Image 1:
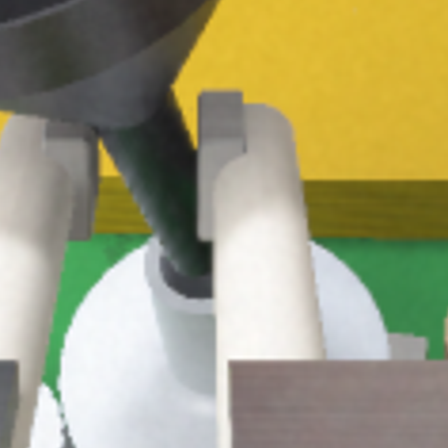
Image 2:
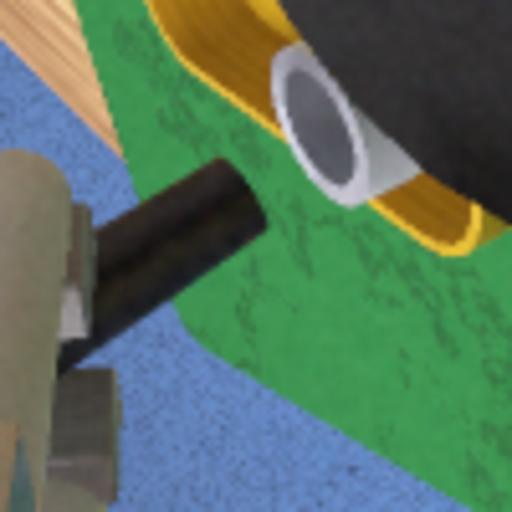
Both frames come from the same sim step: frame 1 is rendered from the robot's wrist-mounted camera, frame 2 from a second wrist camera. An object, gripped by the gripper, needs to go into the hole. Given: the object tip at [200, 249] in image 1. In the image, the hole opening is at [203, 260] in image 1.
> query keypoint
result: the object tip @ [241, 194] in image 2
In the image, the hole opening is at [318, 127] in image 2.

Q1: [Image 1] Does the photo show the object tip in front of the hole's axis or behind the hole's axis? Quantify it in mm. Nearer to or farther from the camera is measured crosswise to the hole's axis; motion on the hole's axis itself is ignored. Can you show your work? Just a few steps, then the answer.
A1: Image 1: tip at [200, 249], hole at [203, 260]
Image 2: tip at [241, 194], hole at [318, 127]
Let g be the gap along the axis, d the offset away from image 1's camera, and s the offset to the right in image 1
s ≈ -0.1 mm
In image 1 it looks 1.8 mm out along the axis: 0.55 g + 0.84 d = 1.8
In image 2 it looks 10.6 mm out along the axis: 0.92 g + 0.37 d - 0.15 s = 10.6
Solving: g = 14.4 mm, d = -7.3 mm
So: 7.3 mm in front

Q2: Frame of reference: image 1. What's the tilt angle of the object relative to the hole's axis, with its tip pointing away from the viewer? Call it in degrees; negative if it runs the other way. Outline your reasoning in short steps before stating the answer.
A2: If it were straight, the object would be seen about 34° from end-on
It's seen about 37° from end-on
Its back end leans 37 - 34 = 3° away from the viewer, so its tip points toward the viewer
So: -3

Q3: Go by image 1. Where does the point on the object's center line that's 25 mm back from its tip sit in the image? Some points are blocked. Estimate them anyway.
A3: [153, 151]

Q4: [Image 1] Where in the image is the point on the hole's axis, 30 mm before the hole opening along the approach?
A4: [181, 149]

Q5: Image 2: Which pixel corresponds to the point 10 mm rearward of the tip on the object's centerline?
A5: [165, 244]

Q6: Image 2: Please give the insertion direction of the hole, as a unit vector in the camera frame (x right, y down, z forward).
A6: [0.86, -0.35, 0.37]

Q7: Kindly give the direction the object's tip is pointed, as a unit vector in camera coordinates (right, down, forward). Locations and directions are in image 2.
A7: [0.82, -0.48, 0.31]

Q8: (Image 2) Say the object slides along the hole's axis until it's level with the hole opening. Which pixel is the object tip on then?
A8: [352, 140]

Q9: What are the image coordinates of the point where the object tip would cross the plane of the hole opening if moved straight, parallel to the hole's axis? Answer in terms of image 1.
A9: [210, 299]
